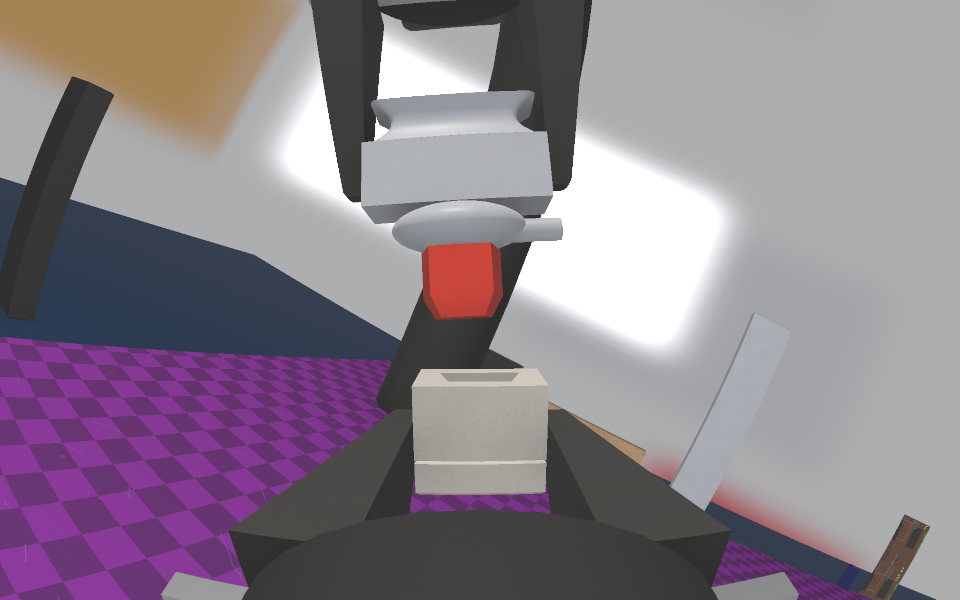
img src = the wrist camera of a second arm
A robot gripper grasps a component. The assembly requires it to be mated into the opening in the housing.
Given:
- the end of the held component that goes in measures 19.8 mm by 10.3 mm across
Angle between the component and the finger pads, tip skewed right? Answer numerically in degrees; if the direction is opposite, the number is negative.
0

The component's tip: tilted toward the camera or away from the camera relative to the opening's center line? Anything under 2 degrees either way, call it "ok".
Toward

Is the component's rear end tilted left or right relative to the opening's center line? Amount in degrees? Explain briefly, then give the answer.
Tip at [463, 317]
50 mm back along its center line: [454, 123]
If it were straight, that would be at [463, 112]
The difference has a component of 10.3 px left
At about 3.99 px/mm, that's 10.3 / 3.99 = 2.6 mm
Its rear end leans asin(2.6 / 50) = 3° that way, so its tip points right
Final answer: 3 degrees left
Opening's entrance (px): [479, 376]
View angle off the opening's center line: 78 degrees

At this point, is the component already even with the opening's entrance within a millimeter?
No
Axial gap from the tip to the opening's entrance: 14.4 mm
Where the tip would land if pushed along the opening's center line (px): [464, 377]
